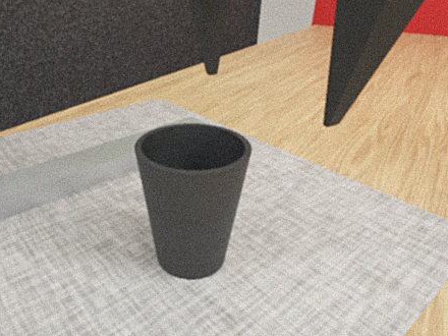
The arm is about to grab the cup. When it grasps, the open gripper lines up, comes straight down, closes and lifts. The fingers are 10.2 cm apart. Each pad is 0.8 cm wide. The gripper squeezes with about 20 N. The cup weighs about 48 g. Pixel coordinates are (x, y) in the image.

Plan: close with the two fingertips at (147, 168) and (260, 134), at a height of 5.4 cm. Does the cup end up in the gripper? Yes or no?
No
